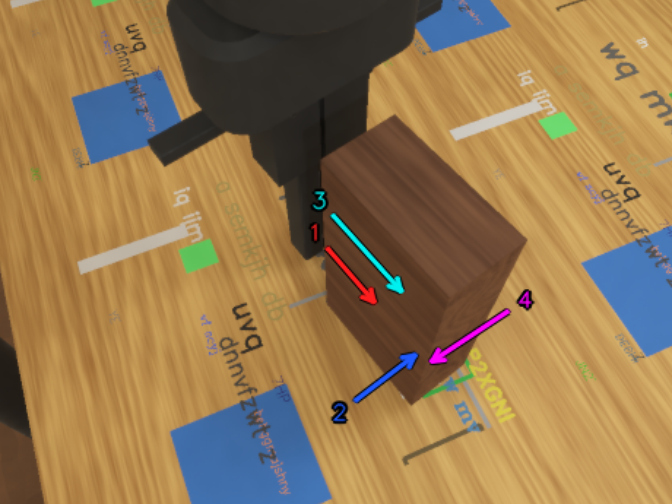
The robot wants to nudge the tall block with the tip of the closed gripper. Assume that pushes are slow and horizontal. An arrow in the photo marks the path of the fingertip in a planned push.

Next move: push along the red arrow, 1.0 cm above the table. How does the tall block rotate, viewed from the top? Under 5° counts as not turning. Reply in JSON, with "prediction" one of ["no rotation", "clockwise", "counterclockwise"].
{"prediction": "no rotation"}
